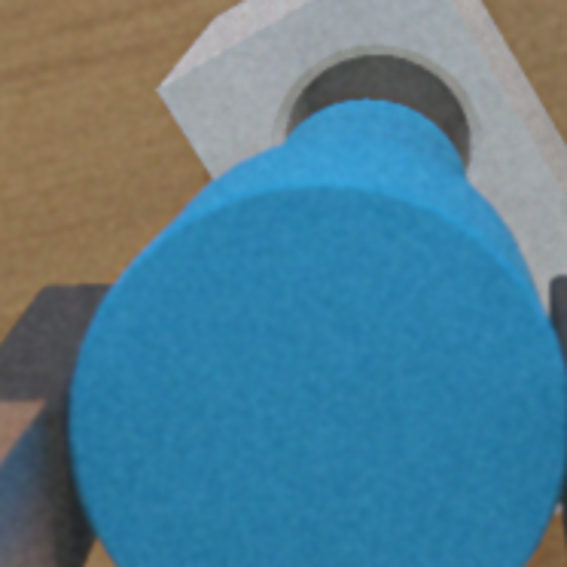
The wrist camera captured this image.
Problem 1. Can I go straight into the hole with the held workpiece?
No. Tilt the held workpiece's tail end 7° down in the image, pivoting on its tip. Then push it straight in.
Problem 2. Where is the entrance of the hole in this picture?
x=377, y=149
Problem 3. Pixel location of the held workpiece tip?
x=367, y=202
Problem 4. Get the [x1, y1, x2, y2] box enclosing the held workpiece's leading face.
[265, 100, 469, 303]
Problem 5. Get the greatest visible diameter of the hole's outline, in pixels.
189
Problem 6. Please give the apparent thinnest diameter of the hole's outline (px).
183
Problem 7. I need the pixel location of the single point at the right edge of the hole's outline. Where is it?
x=471, y=149
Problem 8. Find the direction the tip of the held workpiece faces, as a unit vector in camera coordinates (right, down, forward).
[-0.03, -0.09, 1.00]
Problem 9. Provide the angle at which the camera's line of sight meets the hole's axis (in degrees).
13
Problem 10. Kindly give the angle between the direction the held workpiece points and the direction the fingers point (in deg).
8
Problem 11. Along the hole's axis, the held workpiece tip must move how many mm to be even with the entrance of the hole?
Unclear from nearly end-on: about 21 to 53 mm. A side view would settle it.
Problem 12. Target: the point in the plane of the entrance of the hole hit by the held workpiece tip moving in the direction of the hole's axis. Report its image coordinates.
x=376, y=149
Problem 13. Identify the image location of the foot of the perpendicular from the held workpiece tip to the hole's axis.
x=368, y=202
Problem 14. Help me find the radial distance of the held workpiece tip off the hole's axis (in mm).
0
